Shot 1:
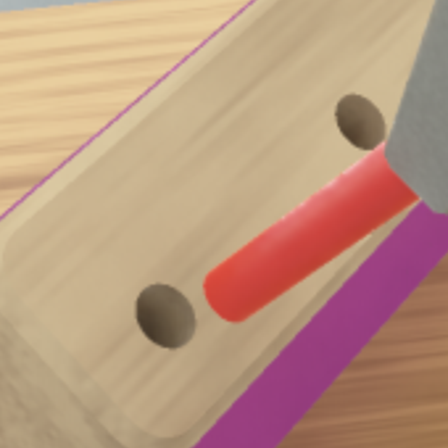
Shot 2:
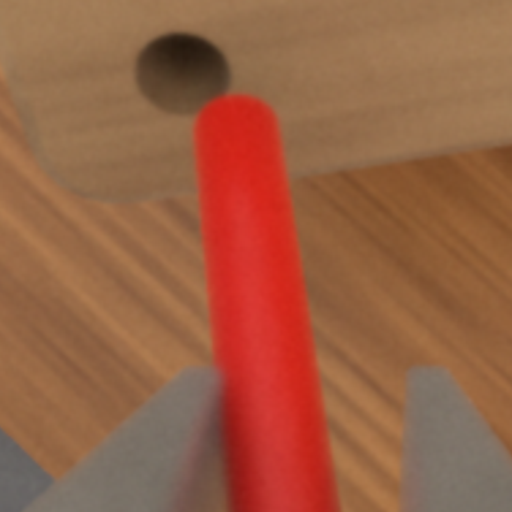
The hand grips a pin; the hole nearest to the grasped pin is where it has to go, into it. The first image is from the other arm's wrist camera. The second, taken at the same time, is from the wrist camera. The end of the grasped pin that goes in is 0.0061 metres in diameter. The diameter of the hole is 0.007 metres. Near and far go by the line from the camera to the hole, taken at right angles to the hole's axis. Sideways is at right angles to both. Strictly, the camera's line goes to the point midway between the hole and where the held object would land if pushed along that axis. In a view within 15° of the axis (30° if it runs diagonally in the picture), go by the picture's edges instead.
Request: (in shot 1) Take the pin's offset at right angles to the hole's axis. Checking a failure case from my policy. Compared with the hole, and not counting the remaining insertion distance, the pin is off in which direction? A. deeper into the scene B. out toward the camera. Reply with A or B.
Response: A
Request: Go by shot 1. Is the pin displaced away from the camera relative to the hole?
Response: Yes
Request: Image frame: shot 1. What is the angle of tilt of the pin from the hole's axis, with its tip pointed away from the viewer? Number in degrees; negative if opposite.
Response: -9
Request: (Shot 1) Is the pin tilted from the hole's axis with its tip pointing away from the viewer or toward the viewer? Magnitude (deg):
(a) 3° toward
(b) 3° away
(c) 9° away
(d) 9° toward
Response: d
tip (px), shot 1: (227, 295)
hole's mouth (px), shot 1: (165, 316)
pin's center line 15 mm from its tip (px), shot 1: (322, 227)
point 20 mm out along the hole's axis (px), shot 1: (269, 239)
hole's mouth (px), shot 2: (182, 74)
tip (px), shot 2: (236, 131)
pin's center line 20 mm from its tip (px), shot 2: (257, 295)
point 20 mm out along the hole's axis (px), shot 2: (149, 232)
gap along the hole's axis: 5.0 mm
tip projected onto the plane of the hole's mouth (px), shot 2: (242, 94)
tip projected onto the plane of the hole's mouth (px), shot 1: (203, 313)
